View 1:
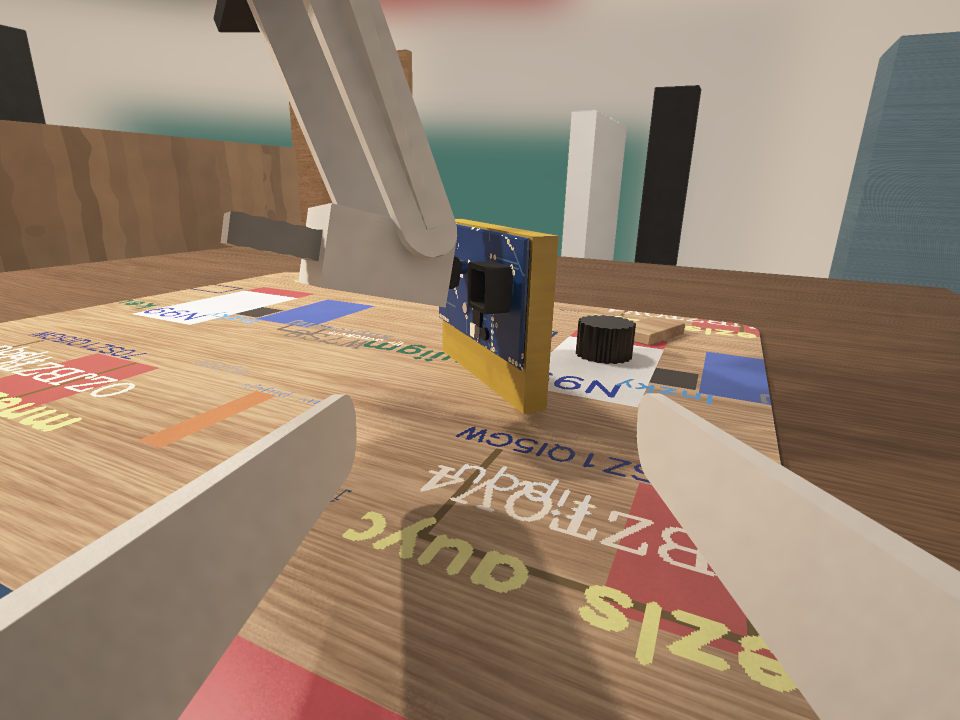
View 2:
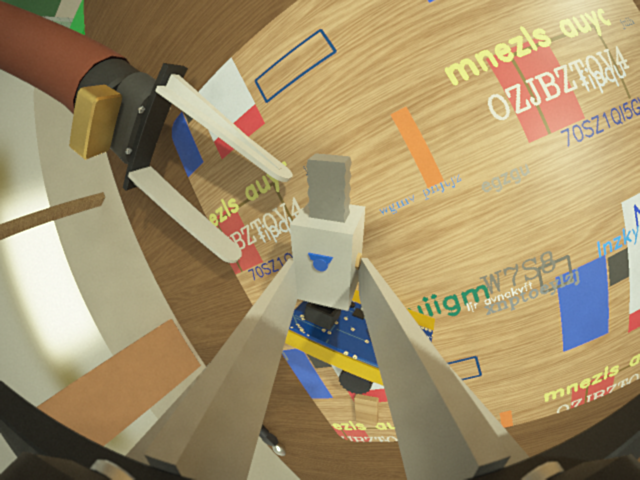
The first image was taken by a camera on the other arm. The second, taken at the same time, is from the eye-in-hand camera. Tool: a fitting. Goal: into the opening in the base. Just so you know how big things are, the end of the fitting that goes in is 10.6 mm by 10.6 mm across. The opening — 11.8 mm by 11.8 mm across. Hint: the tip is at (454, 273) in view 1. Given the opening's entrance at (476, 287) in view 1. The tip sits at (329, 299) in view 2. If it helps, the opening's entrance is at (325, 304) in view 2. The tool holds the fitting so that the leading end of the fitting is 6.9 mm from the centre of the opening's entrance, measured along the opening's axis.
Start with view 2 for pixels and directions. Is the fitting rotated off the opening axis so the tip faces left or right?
right

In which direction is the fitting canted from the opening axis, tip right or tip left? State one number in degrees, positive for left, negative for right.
-9.1

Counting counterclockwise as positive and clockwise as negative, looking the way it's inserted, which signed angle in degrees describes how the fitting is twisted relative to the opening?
6.7°

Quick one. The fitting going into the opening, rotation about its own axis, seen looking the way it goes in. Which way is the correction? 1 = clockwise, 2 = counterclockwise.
1

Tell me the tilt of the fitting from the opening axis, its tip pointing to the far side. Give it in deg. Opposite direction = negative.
11.4

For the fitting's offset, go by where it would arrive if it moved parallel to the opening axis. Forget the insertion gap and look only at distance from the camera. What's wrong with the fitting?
Too close to the camera.

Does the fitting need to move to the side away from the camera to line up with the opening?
Yes

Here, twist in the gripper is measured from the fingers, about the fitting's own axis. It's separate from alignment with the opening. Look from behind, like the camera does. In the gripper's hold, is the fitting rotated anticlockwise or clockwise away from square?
It's rotated clockwise by 17.8 degrees.

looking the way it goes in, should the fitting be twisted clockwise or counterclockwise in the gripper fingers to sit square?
counterclockwise
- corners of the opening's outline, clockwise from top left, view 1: (470, 267), (484, 273), (483, 308), (469, 301)
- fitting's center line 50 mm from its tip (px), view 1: (304, 243)
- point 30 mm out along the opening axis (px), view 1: (390, 292)
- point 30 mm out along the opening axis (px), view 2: (336, 253)
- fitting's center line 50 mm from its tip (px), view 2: (329, 209)
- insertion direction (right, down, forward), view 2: [-0.17, 0.90, 0.40]
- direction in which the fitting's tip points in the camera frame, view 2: [0.02, 0.83, 0.55]
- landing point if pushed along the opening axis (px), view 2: (327, 310)
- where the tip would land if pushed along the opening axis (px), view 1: (473, 273)
